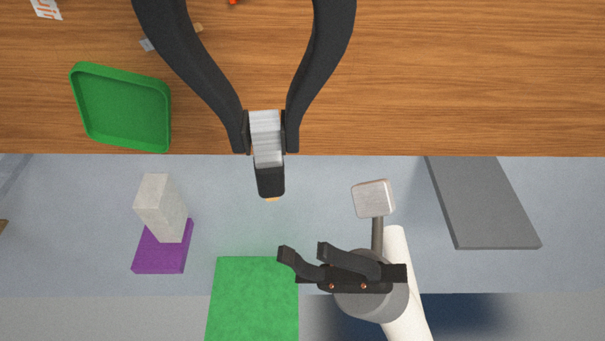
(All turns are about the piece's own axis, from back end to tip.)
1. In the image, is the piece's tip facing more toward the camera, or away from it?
away
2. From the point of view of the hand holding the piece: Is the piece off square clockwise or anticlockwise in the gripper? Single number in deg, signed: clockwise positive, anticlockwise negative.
-8
